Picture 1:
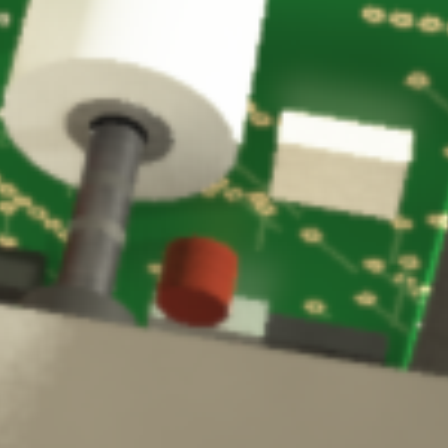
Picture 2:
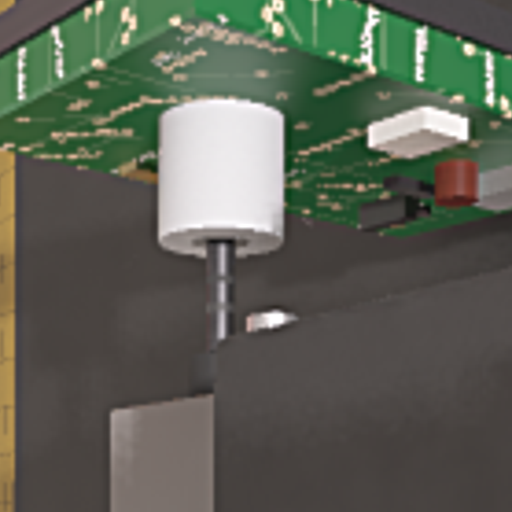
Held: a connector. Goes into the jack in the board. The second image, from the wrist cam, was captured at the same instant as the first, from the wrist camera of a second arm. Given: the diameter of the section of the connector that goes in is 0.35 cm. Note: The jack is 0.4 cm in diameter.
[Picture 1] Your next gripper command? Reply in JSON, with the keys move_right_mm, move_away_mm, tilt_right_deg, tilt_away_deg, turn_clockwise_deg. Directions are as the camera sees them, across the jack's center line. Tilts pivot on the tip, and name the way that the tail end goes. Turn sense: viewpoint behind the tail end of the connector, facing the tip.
{"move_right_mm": 0.0, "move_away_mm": 0.0, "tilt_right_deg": 0, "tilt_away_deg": 0, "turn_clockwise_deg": 0}
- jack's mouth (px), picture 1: (118, 131)
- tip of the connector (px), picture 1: (118, 133)
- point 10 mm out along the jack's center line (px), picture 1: (90, 260)
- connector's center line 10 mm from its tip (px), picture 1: (90, 262)
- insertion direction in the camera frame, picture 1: [0.24, -0.75, 0.61]
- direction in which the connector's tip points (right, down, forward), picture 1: [0.23, -0.75, 0.62]
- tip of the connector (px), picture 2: (220, 243)
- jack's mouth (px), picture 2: (220, 242)
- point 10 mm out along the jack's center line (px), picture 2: (220, 323)
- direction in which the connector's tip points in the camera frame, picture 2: [0.01, -1.00, 0.02]
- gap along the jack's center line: 0 mm
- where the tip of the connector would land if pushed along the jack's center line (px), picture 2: (220, 242)
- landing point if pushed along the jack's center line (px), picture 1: (118, 131)
